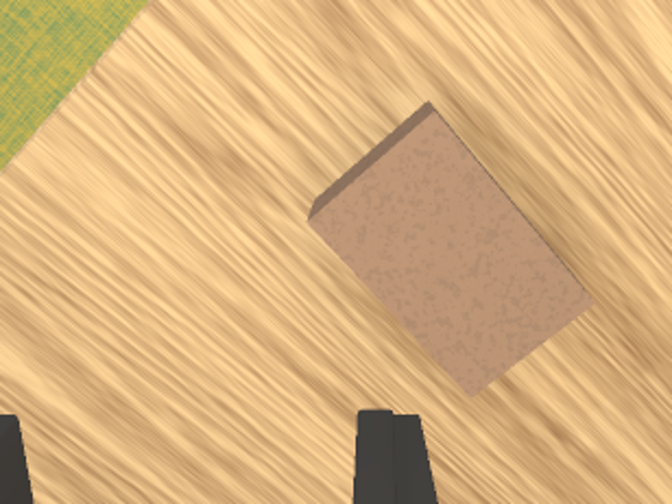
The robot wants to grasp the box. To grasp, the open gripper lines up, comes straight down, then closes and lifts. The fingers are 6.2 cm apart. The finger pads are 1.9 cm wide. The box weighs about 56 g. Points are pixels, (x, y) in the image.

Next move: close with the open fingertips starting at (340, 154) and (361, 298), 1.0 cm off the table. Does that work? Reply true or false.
false
